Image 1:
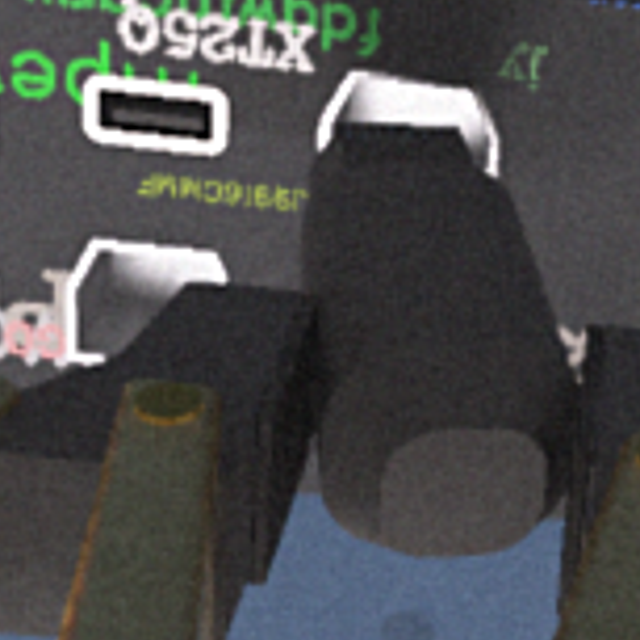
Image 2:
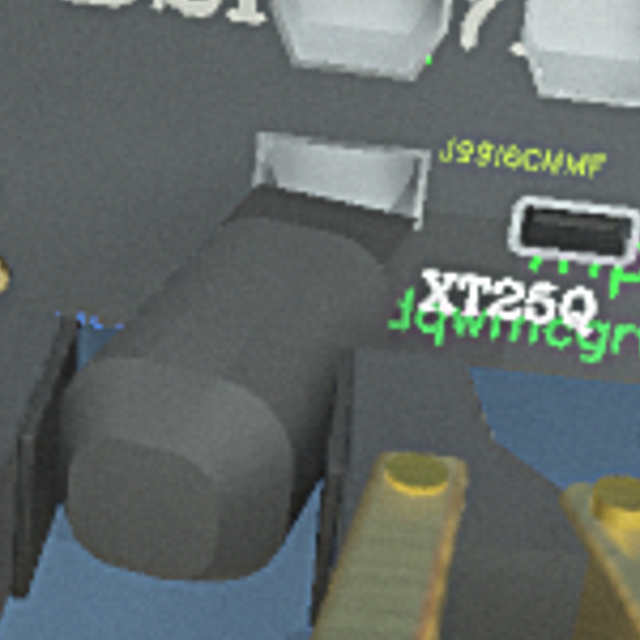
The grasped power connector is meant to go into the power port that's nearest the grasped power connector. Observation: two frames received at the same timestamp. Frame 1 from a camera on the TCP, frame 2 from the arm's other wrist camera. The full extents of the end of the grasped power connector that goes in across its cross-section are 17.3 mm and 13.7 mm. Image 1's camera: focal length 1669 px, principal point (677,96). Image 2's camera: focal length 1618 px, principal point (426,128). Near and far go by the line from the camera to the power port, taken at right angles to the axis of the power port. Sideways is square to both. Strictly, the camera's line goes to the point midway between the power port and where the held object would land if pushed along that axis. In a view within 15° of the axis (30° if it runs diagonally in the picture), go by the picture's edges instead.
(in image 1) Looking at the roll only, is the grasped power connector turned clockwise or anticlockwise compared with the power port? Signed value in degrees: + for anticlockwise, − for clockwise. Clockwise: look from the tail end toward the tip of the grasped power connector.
0
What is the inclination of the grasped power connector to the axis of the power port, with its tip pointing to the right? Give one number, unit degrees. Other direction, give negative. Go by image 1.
-14
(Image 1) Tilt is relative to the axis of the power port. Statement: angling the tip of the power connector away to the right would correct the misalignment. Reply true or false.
true
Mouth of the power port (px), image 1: (409,144)
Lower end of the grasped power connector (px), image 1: (393,183)
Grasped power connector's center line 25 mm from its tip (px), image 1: (422,312)
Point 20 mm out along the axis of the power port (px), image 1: (380,226)
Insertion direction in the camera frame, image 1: [-0.01, -0.37, 0.93]
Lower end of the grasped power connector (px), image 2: (331,258)
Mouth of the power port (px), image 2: (337,204)
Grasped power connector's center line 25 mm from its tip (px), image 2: (253,362)
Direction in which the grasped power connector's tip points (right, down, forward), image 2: [0.23, -0.31, 0.92]
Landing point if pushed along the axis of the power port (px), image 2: (336,211)
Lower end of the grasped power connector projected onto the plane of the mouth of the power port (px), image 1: (410,137)
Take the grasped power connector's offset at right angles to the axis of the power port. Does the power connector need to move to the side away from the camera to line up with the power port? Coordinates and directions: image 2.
No
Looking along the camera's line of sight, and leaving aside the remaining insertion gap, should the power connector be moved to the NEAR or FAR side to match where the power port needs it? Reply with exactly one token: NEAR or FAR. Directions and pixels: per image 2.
NEAR
